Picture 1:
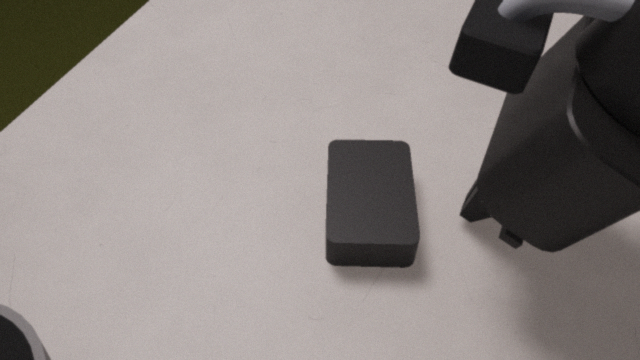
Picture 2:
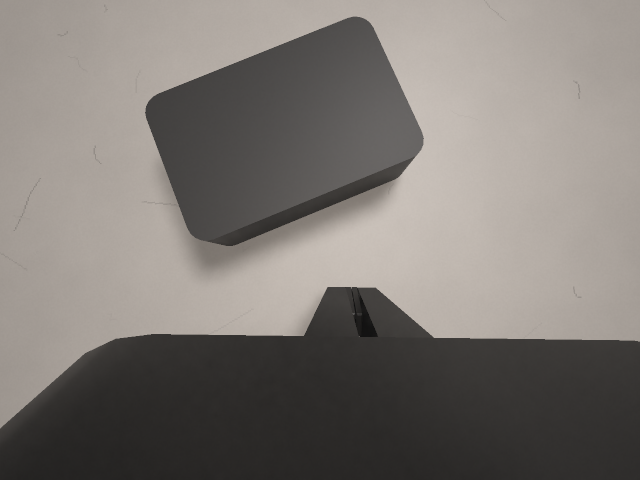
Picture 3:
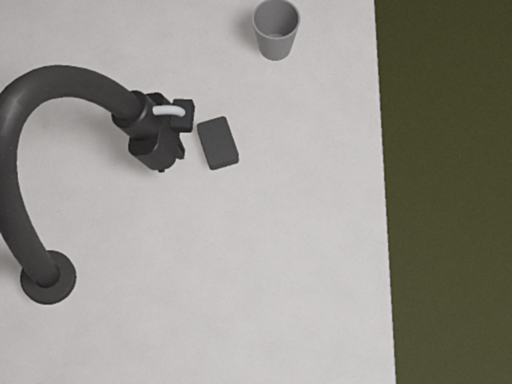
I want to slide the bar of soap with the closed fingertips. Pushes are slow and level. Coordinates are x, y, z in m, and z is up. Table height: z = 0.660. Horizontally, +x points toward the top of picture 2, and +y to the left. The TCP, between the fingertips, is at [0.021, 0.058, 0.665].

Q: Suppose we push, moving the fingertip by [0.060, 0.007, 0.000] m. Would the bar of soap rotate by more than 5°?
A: Yes.

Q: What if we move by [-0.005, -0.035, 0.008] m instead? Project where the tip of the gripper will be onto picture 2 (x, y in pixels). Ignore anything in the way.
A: [451, 312]

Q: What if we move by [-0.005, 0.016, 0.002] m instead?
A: [310, 311]

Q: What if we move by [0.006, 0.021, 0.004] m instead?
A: [297, 281]
